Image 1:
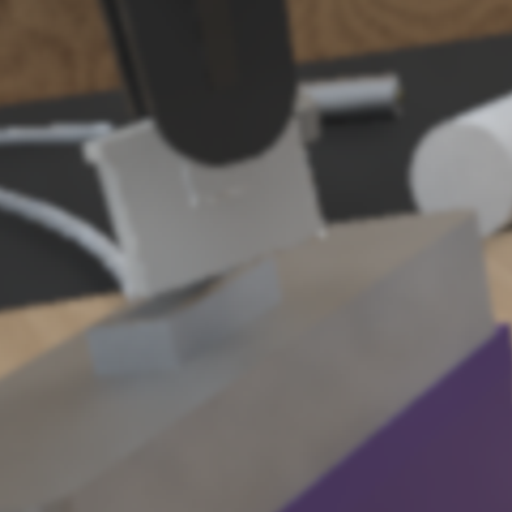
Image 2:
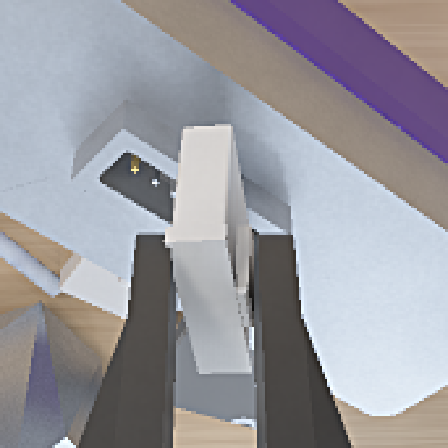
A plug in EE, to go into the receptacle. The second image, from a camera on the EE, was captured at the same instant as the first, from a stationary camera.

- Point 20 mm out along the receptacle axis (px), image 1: [145, 111]
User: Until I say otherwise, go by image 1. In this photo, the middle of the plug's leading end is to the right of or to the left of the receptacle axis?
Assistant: Right
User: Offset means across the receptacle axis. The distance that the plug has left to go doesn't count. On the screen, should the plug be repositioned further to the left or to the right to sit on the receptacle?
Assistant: It should be repositioned further to the left.
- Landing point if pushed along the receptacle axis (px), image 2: [220, 179]
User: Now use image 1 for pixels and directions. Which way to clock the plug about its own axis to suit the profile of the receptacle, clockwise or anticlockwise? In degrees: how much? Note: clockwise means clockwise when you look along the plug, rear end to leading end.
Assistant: Anticlockwise, 42°
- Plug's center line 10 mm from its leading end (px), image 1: [205, 176]
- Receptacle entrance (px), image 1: [182, 291]
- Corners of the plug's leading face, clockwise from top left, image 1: [133, 295], [307, 234], [326, 235], [148, 298]
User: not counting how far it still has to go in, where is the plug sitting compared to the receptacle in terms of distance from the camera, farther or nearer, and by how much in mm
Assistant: nearer, 3.4 mm
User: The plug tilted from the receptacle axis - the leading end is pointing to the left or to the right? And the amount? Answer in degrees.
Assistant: Right, 4°
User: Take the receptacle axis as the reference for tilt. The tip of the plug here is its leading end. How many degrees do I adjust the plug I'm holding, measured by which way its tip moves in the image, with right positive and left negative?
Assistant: -4°
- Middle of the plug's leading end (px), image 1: [229, 265]
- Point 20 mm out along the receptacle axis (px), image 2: [177, 339]
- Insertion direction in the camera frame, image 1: [0.24, 0.92, 0.30]
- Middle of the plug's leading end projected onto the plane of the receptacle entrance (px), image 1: [233, 285]
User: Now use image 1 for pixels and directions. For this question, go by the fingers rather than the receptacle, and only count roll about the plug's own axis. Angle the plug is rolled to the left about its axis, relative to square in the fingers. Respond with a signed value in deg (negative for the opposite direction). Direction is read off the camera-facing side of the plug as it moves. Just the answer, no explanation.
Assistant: -8
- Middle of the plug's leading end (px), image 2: [220, 192]
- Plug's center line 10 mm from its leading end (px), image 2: [215, 259]
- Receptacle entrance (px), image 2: [184, 209]
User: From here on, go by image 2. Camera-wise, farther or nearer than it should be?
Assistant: Nearer
